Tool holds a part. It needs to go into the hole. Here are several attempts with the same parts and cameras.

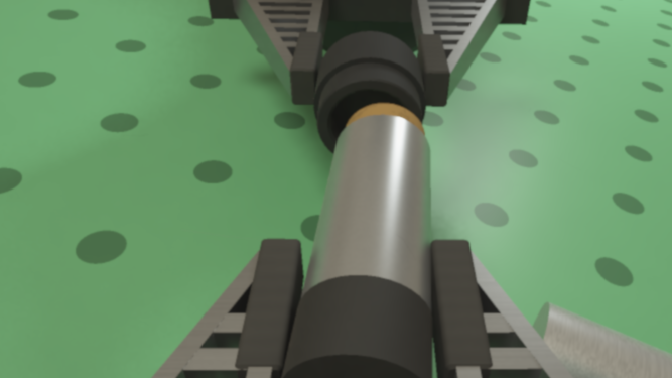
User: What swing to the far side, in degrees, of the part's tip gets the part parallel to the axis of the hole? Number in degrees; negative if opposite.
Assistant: 1
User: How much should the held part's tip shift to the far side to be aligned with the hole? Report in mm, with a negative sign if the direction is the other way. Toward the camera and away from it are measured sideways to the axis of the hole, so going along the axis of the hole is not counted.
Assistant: 2.3
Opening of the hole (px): (369, 125)
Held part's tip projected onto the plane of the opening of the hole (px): (384, 117)

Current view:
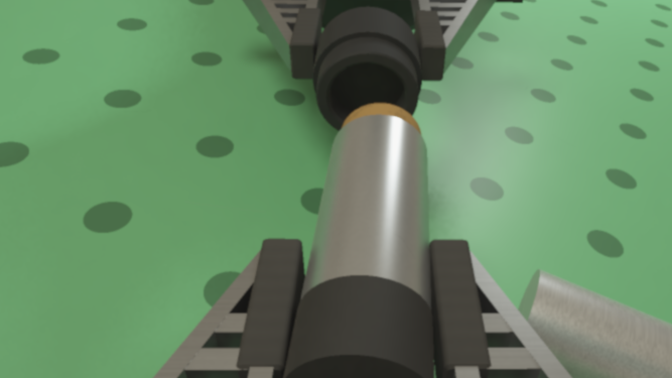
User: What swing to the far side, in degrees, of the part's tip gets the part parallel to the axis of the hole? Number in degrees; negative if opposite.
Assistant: 0
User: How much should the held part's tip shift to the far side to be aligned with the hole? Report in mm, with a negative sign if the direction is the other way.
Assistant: -0.7
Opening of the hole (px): (367, 98)
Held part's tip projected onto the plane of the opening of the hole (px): (380, 100)

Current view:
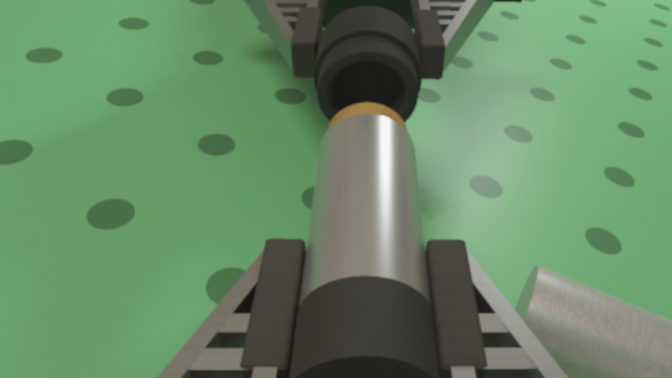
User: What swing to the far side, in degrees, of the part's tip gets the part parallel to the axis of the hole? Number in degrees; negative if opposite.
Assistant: 0
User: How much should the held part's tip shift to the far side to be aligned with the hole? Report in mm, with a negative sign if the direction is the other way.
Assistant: 0.0
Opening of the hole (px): (367, 96)
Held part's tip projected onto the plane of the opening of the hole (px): (367, 96)

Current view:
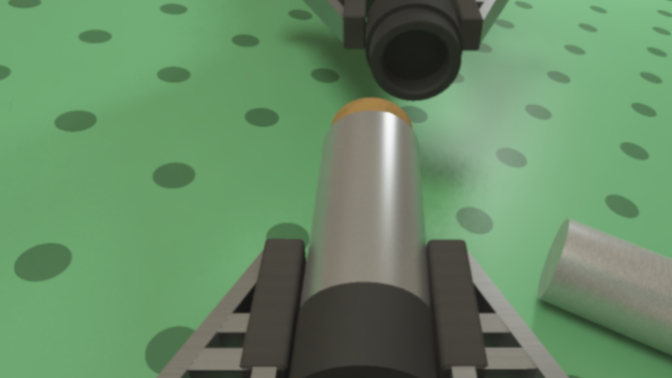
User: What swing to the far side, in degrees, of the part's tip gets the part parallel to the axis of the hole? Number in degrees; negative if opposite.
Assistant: 2
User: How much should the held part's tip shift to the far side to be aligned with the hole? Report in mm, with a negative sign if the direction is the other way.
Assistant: 2.8
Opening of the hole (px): (415, 63)
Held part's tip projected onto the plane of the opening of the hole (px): (371, 57)

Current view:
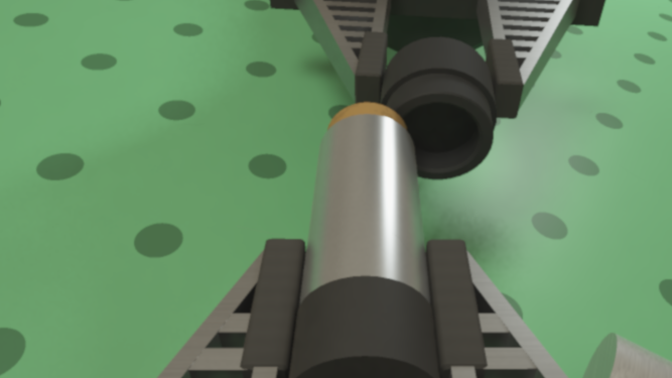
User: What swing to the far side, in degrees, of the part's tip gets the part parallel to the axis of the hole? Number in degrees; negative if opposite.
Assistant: -1
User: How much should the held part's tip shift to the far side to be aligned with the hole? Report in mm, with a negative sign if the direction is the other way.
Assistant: 1.1
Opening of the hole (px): (437, 139)
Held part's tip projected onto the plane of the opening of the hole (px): (367, 130)

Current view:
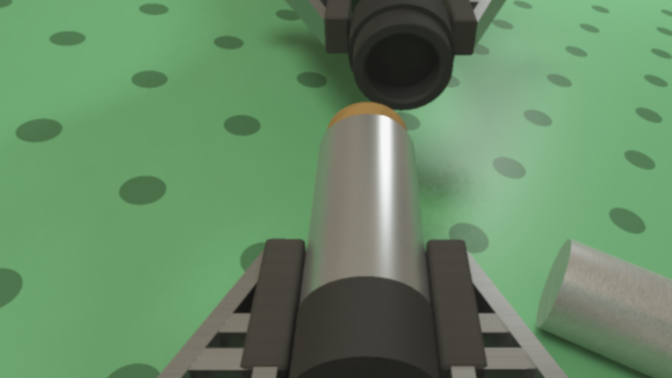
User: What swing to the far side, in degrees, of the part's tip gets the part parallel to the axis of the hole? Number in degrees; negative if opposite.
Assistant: 0
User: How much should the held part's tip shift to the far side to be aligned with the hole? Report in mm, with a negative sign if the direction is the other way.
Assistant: -4.6
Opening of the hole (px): (403, 69)
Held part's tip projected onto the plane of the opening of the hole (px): (367, 86)

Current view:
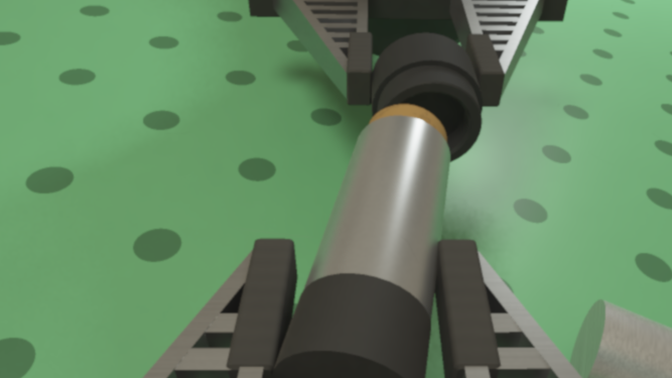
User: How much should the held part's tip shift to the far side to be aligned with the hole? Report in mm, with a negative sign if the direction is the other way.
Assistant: 4.6
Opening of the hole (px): (430, 127)
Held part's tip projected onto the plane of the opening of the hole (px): (404, 115)

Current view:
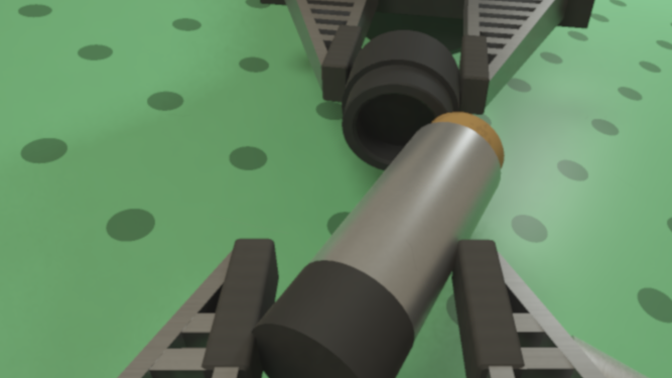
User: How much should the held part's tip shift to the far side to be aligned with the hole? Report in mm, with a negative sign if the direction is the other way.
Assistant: -0.2
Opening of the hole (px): (396, 131)
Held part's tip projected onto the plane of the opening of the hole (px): (465, 137)
